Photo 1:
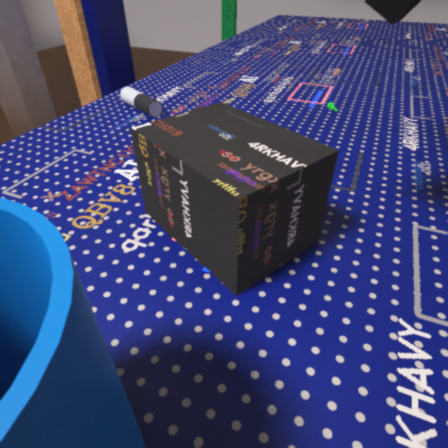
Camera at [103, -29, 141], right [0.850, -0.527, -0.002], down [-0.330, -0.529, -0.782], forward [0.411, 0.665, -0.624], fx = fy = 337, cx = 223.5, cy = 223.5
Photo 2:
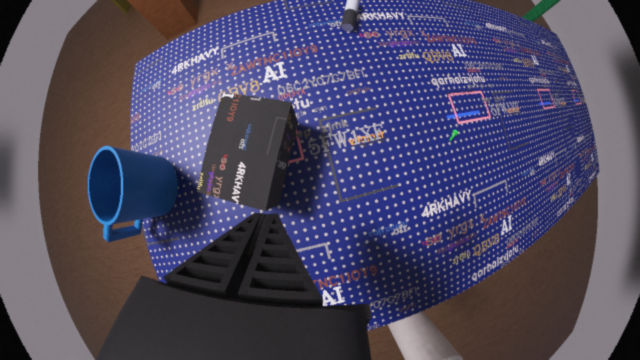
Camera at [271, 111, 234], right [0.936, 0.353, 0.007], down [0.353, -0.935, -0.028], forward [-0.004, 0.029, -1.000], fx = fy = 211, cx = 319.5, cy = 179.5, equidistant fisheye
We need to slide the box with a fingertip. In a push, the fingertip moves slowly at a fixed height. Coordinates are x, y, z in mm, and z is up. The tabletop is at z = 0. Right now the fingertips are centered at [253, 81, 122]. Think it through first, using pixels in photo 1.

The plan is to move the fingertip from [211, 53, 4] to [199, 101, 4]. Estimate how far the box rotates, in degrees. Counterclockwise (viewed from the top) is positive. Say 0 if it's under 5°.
Center of mass: [227, 186]
Path: [312, 274] to [245, 234]
Looking along the push, its line passes 1 mm left of the center of mass.
That leaves almost no lever to turn it.
Answer: 0
